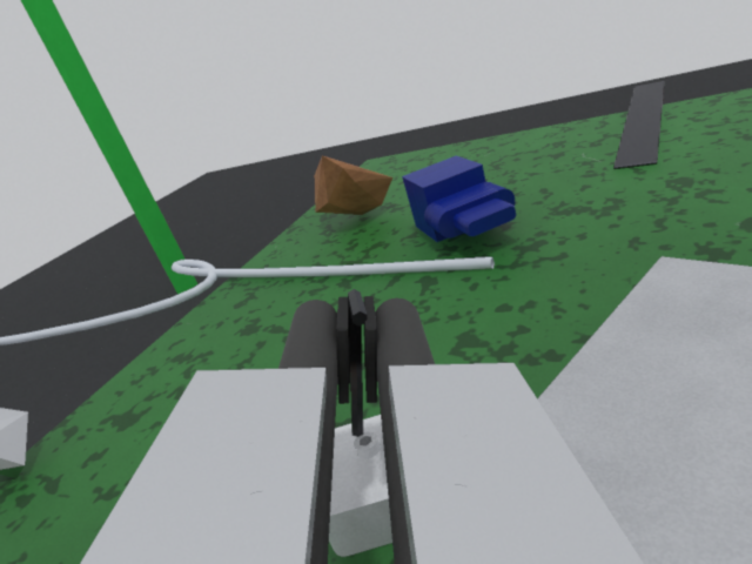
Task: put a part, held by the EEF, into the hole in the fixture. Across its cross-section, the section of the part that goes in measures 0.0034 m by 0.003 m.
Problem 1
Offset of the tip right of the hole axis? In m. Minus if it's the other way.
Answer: -0.0012
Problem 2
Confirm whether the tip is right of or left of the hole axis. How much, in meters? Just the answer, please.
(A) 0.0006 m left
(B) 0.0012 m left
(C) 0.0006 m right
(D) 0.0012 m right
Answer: B
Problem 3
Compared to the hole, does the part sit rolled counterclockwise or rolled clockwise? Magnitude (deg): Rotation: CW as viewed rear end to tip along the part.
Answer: Unclear from this view: probably between 18° clockwise and 12° counterclockwise. I'd look again from closer, or from another side.
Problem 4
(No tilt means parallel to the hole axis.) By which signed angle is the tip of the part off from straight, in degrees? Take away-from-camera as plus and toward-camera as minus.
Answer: -4°
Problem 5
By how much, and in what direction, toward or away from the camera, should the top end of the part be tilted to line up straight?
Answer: 4° toward the camera
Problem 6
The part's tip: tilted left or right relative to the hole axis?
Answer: left
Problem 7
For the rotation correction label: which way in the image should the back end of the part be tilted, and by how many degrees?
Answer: Left, 18°
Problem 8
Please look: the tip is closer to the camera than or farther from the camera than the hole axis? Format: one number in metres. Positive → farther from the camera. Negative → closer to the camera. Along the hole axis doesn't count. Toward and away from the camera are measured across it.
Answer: +0.0023
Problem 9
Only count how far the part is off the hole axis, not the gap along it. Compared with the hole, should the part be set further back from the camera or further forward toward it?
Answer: Further forward
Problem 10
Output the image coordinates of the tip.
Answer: (357, 433)
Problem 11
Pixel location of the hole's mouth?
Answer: (365, 440)
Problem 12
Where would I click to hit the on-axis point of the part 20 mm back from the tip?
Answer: (356, 363)
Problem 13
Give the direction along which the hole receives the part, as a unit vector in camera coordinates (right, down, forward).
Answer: [0.28, 0.85, 0.44]
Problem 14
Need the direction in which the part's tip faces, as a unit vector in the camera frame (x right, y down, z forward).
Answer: [0.01, 0.95, 0.31]
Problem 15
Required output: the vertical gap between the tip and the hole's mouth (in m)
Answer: 0.0012
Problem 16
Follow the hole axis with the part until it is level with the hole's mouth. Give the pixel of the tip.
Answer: (358, 437)
